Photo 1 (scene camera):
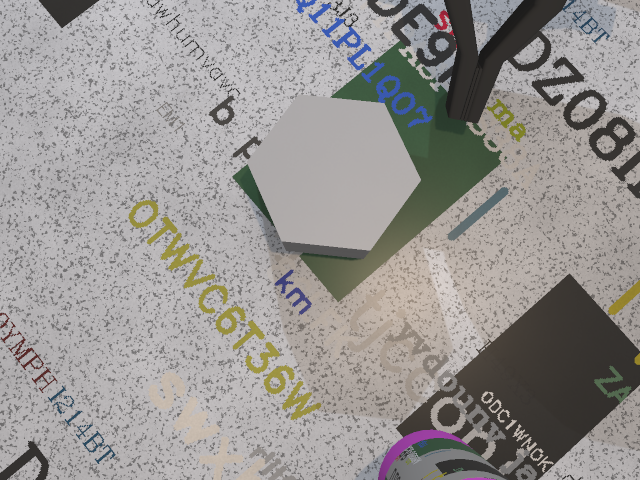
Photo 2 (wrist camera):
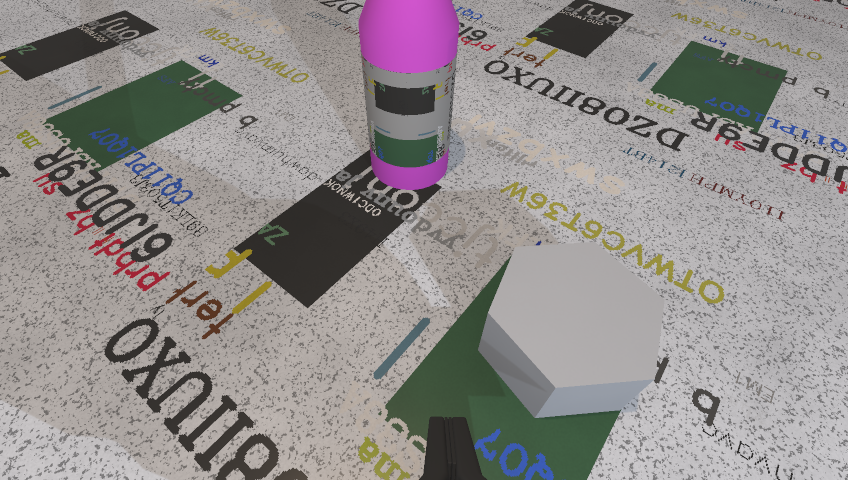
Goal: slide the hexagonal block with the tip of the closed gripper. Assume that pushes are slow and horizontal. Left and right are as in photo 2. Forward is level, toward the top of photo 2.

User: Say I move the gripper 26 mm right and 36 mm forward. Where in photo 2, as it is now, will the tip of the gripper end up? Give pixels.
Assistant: (512, 337)

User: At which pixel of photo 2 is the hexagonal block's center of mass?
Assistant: (566, 326)

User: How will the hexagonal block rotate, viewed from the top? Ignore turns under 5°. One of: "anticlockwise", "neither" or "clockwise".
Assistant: clockwise
